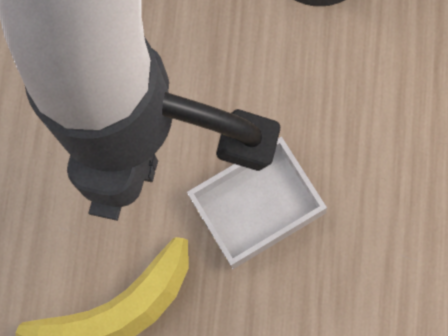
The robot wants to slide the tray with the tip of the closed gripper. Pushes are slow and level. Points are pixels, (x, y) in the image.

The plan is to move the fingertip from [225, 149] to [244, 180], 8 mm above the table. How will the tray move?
It slides along with almost no turn.
